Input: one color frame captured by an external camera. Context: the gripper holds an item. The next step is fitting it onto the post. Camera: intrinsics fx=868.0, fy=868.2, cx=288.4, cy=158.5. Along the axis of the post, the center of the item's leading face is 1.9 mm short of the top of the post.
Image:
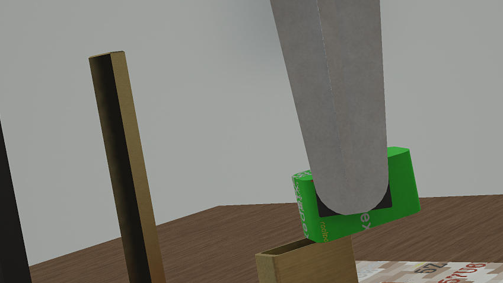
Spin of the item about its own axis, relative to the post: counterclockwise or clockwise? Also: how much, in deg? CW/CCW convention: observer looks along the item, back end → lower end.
19° clockwise
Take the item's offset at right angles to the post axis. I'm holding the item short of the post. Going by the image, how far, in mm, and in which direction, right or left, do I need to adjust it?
20.1 mm, left
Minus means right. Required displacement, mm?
20.1 mm
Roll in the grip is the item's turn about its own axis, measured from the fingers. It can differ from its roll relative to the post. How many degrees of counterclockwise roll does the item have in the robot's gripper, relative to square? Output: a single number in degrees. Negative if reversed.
23
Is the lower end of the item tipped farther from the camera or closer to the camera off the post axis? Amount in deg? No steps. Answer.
5° farther
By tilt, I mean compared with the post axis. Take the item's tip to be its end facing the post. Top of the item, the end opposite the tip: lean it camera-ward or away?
Away
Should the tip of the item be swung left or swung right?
It should be swung left.
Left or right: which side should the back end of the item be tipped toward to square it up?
Right
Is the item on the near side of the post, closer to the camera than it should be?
No
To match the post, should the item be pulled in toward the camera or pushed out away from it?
Pulled in
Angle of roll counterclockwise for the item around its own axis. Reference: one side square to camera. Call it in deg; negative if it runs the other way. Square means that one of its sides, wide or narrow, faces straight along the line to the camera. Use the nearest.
24
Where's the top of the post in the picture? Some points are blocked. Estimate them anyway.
(303,242)
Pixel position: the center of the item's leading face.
(363,223)
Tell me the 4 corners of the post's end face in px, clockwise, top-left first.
(252,254), (330,229), (352,230), (274,257)
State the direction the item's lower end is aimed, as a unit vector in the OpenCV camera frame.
[0.21, 0.96, 0.18]
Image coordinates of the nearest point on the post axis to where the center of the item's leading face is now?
(302,236)
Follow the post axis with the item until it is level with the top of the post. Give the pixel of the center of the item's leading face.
(364,229)
